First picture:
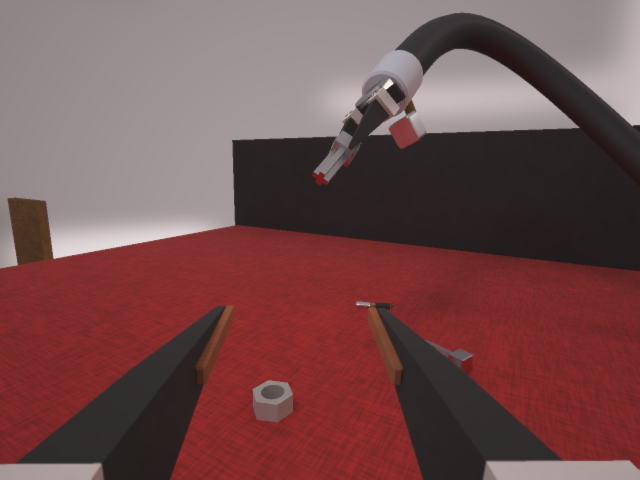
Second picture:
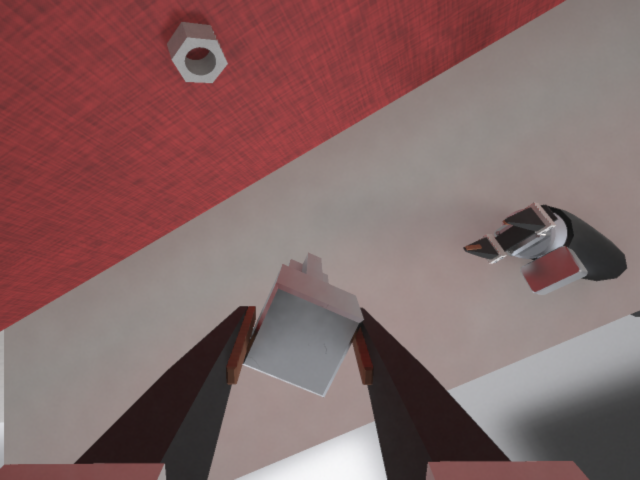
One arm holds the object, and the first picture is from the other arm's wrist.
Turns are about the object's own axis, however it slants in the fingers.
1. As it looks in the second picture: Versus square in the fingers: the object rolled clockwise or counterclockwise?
clockwise
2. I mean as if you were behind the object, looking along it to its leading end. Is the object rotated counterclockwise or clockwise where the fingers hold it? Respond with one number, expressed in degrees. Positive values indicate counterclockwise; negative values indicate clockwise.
-23
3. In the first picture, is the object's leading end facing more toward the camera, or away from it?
toward
